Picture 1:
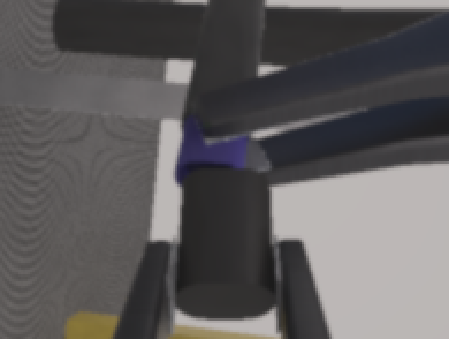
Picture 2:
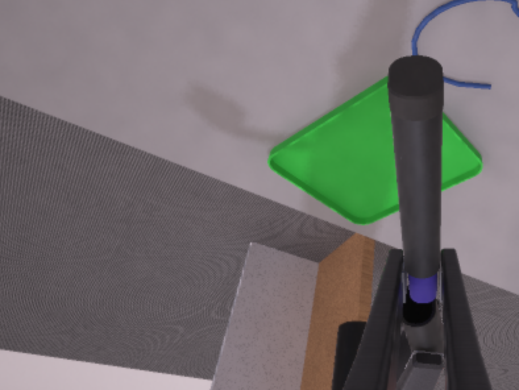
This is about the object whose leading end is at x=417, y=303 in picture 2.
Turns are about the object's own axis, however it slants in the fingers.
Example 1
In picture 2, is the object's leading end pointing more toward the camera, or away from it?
toward
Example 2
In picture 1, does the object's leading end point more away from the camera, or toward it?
away
